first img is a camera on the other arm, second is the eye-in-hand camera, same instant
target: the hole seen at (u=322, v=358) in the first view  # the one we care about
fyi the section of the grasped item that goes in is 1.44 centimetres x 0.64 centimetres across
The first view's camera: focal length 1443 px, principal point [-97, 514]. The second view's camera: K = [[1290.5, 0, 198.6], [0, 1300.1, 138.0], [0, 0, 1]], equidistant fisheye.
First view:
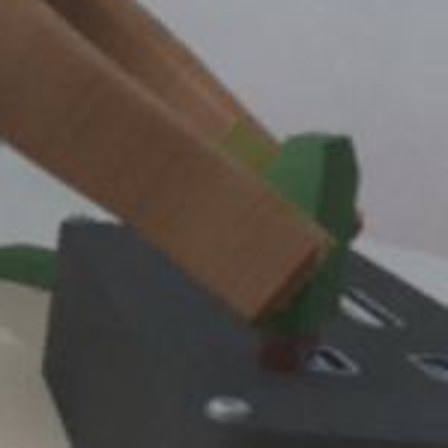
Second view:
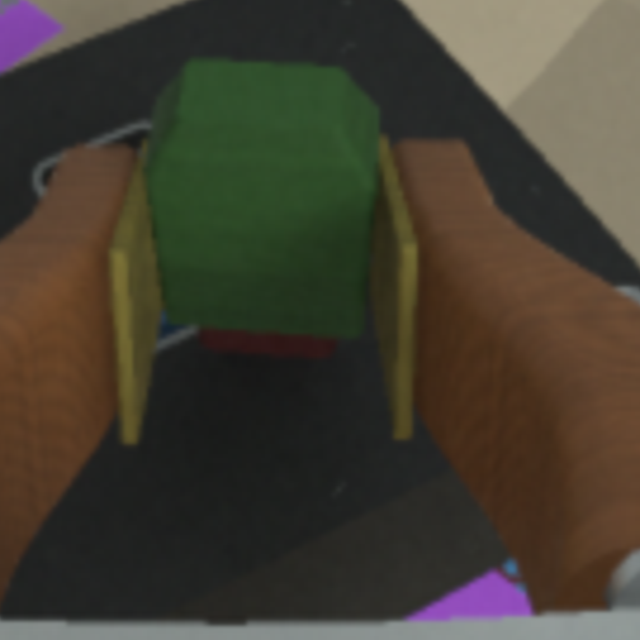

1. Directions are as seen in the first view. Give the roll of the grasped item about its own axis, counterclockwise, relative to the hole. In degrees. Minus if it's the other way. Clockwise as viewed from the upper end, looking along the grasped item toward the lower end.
-34
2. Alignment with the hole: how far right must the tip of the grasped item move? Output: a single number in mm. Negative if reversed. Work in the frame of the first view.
5.5
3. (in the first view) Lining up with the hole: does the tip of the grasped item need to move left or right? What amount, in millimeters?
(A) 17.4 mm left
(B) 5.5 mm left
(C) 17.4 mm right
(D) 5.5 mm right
D
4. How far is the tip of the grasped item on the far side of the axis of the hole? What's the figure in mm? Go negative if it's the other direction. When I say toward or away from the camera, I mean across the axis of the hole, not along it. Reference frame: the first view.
-8.0
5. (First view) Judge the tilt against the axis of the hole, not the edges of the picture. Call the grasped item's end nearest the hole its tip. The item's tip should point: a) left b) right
a
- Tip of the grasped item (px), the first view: [286, 362]
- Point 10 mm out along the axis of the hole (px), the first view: [334, 300]
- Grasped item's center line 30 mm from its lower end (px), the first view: [313, 175]
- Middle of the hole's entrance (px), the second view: [184, 299]
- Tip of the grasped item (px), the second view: [268, 328]
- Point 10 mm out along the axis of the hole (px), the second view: [176, 241]
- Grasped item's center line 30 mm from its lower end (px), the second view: [263, 140]
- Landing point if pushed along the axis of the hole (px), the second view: [268, 330]
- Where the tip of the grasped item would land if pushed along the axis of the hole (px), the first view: [286, 364]
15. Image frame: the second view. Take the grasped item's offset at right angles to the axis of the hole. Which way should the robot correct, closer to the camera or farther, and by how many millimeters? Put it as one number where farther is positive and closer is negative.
+4.9 mm
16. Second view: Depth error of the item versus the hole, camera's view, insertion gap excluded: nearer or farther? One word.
nearer
